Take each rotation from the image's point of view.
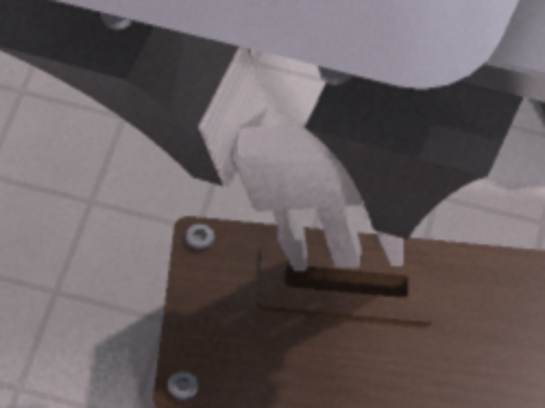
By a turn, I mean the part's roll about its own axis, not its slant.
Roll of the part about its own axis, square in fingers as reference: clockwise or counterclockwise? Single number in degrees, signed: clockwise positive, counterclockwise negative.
-21
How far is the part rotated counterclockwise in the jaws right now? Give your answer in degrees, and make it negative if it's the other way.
21
